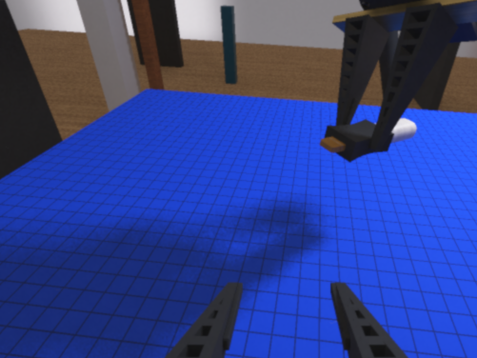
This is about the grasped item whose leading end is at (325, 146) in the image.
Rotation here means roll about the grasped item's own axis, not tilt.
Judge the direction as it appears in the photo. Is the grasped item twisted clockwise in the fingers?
Yes
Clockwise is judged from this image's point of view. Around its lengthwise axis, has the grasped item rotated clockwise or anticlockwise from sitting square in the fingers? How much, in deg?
Clockwise, 15°
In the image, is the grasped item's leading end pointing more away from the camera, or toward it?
Toward
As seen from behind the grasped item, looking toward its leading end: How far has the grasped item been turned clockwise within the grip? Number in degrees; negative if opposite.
-15
